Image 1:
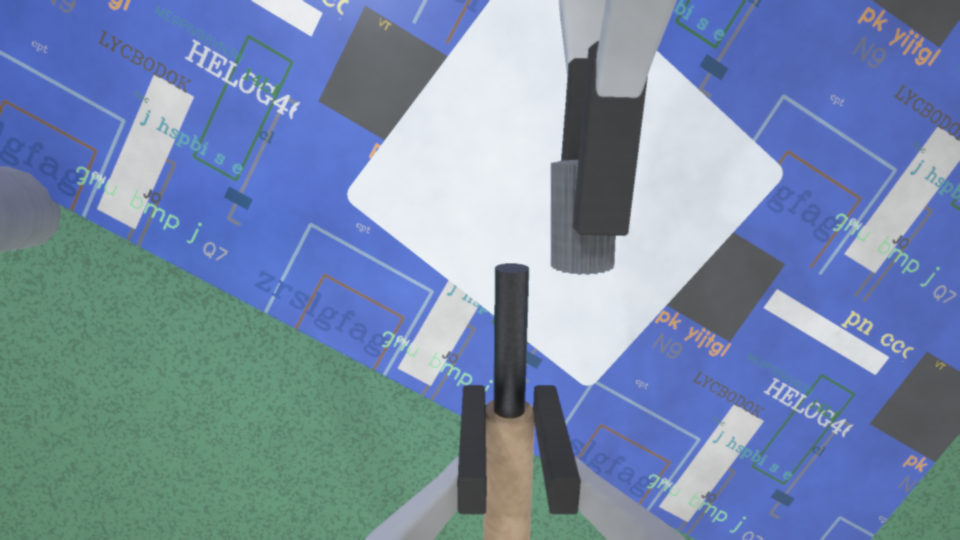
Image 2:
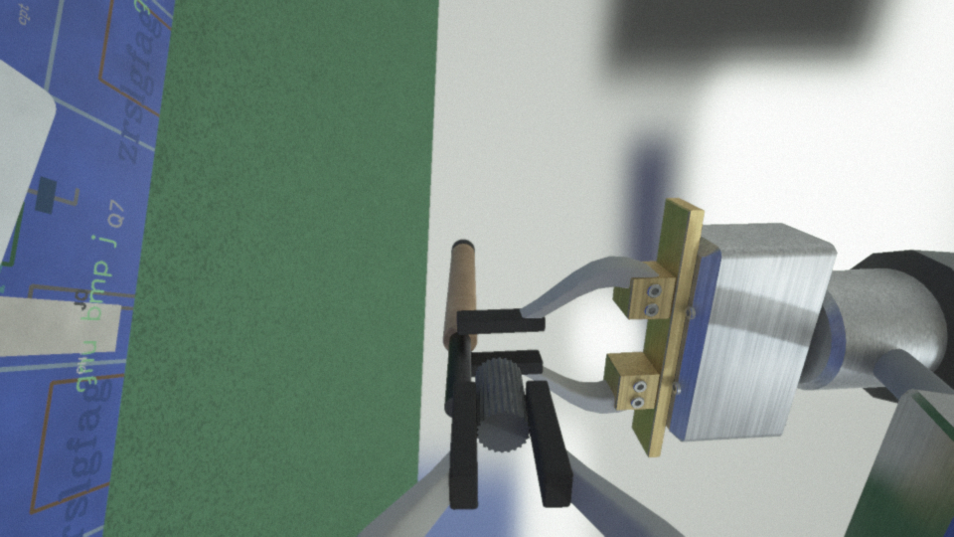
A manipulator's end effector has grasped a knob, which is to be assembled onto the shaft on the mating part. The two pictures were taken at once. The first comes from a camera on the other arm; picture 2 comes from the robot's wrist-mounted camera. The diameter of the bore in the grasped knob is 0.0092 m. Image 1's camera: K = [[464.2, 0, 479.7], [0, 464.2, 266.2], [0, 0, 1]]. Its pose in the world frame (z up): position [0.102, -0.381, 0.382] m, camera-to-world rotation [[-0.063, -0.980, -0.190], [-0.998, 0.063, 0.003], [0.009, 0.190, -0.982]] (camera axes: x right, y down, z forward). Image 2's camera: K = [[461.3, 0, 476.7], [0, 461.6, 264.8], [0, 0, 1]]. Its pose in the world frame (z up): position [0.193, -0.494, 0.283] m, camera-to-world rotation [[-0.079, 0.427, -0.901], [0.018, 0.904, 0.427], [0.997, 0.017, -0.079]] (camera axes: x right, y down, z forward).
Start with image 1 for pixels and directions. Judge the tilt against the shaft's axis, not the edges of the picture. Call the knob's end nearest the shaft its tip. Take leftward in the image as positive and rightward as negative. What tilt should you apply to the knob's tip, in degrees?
2.4°
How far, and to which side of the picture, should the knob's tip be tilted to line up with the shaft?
2.4° to the left
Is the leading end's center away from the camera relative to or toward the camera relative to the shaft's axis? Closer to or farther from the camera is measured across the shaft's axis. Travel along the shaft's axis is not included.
toward
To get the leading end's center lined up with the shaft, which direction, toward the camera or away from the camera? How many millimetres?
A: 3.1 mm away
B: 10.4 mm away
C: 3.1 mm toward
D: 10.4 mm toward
B
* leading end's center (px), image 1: [582, 265]
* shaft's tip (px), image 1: [512, 267]
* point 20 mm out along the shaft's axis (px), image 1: [513, 188]
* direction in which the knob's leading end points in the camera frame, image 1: [0.04, 0.96, 0.28]
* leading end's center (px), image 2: [498, 376]
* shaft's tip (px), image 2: [457, 408]
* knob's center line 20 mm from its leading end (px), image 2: [502, 424]
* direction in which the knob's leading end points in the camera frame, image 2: [-0.01, -0.41, 0.91]
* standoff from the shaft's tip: 4.3 mm
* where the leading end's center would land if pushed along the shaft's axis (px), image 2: [497, 368]
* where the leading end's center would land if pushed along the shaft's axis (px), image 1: [580, 283]
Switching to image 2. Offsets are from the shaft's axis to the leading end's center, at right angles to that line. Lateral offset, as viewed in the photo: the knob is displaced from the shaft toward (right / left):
Right
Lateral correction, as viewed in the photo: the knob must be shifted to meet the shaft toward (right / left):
Left
